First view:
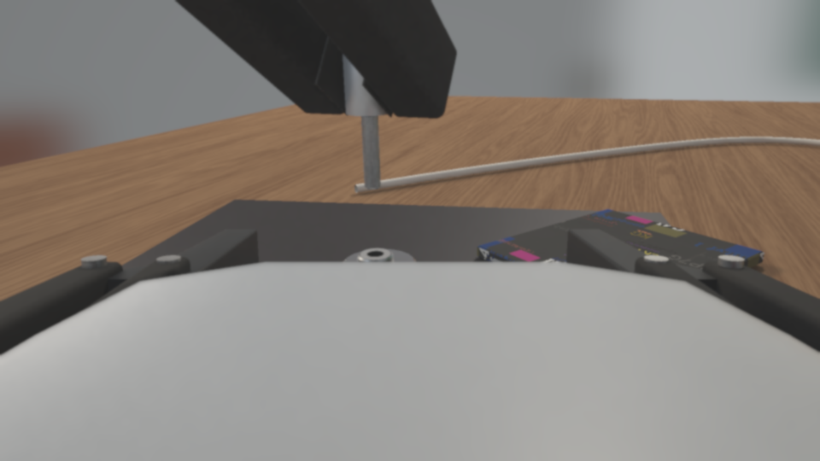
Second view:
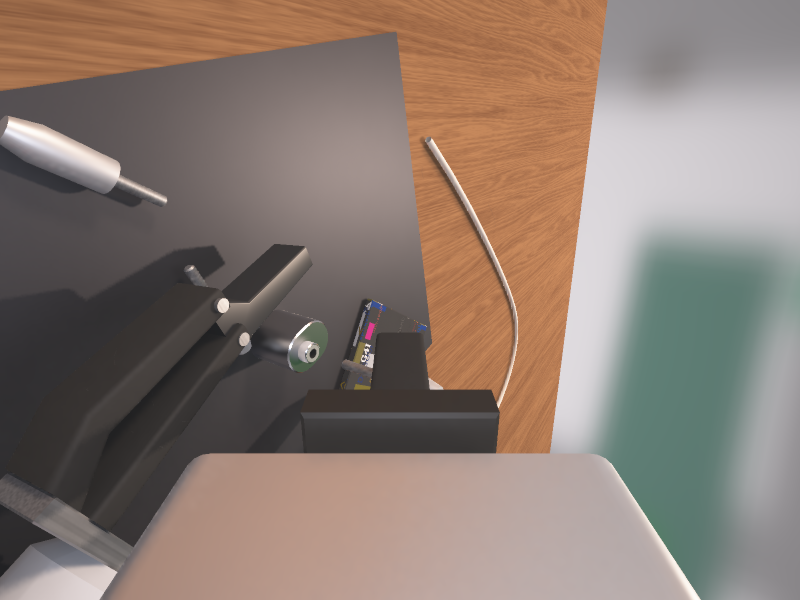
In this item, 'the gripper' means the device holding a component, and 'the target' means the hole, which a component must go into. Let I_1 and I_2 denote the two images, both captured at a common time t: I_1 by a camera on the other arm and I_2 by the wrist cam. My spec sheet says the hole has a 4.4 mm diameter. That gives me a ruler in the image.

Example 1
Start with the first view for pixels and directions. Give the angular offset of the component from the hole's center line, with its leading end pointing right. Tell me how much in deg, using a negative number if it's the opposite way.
0
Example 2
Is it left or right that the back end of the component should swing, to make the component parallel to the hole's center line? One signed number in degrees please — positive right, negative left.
0
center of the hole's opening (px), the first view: [375, 254]
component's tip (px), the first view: [372, 188]
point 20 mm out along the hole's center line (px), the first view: [371, 176]
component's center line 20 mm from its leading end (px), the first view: [369, 104]
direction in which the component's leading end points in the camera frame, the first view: [0.02, 0.95, 0.32]
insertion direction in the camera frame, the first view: [0.02, 0.95, 0.32]
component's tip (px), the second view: [343, 363]
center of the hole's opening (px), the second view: [313, 353]
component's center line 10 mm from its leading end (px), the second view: [363, 370]
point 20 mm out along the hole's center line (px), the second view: [349, 365]
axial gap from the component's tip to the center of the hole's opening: 17.1 mm
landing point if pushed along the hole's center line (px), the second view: [313, 353]
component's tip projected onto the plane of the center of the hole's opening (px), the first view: [375, 253]
